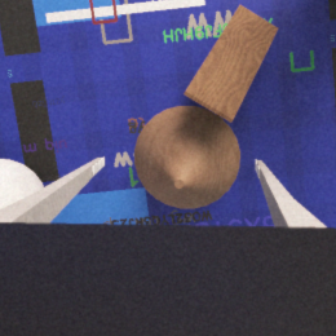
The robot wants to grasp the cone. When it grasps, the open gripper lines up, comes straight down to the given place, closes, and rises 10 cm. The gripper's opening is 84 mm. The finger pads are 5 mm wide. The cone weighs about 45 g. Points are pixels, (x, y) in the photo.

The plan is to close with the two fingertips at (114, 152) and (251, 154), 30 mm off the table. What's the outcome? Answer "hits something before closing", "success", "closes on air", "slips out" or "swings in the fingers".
slips out
